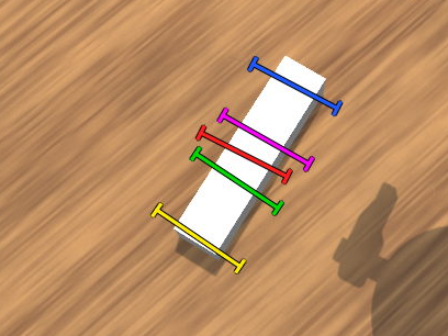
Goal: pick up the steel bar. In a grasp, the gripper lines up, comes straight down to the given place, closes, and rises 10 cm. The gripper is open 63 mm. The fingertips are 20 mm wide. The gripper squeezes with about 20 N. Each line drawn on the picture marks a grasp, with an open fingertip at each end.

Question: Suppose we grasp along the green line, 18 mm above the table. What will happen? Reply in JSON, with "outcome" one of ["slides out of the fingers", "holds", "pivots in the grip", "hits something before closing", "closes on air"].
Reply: {"outcome": "holds"}
